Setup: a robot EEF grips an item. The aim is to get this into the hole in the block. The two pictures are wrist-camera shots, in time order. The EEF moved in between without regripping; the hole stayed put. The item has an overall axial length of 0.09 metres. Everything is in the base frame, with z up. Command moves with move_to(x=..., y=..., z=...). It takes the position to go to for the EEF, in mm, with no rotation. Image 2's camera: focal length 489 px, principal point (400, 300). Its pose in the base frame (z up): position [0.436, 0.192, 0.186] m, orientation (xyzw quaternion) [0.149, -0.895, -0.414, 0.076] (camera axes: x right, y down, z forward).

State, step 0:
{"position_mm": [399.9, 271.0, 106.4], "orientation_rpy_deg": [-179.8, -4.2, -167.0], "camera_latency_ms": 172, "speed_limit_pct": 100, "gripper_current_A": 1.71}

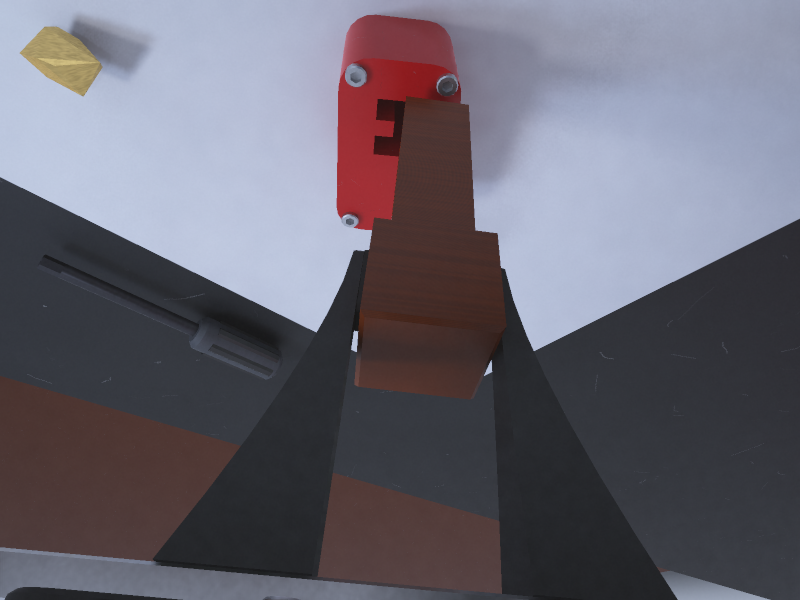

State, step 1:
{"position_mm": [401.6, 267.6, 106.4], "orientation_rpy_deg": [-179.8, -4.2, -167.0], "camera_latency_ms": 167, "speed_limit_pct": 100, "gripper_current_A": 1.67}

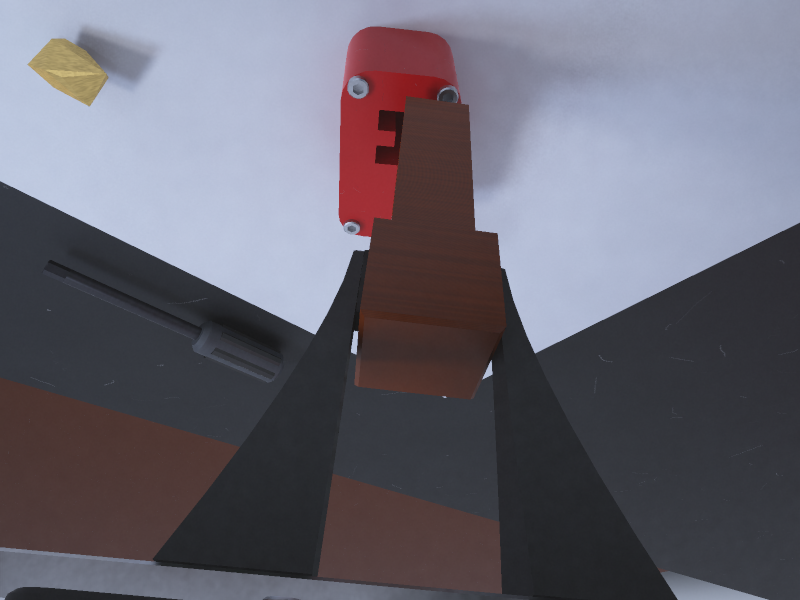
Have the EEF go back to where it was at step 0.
move_to(x=399.9, y=271.0, z=106.4)

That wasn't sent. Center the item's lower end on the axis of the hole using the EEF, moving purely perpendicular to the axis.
move_to(x=406.3, y=278.8, z=106.4)
